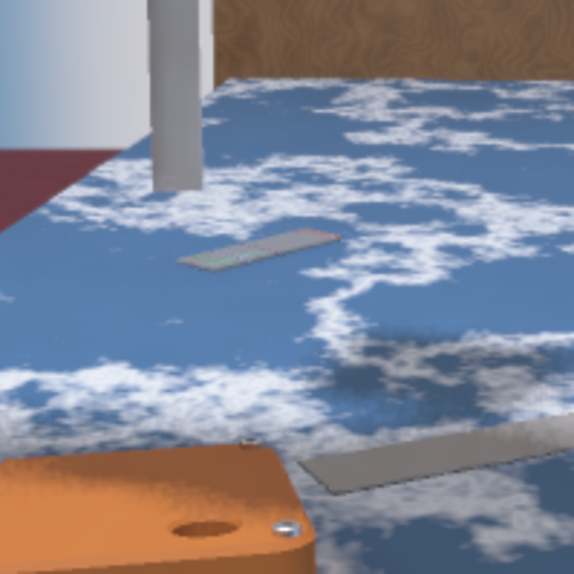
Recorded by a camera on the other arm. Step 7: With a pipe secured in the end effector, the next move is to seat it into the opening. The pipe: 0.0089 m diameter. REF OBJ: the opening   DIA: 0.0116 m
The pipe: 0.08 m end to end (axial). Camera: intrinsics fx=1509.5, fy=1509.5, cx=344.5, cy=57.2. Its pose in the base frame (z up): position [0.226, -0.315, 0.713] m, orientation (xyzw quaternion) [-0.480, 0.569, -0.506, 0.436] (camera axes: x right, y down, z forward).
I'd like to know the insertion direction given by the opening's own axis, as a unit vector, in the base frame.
[-0.12, 0.00, -0.99]
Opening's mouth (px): (204, 525)
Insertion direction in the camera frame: [0.03, 1.00, -0.01]
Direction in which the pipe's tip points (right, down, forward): [0.03, 1.00, -0.04]
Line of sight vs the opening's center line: 74 deg
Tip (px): (178, 190)
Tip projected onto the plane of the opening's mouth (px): (187, 526)
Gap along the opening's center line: 5.9 cm
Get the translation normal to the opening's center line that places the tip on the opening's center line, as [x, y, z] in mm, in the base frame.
[-0.3, -2.9, 0.0]
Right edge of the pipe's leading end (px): (203, 189)
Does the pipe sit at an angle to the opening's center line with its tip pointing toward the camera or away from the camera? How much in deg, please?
Toward, 1 deg
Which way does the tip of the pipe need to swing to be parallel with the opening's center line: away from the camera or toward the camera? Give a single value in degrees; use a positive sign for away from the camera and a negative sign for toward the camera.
1
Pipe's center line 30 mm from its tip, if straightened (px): (173, 18)
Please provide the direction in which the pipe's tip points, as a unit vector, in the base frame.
[-0.15, 0.00, -0.99]
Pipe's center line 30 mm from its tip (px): (173, 19)
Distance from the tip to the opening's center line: 0.3 cm
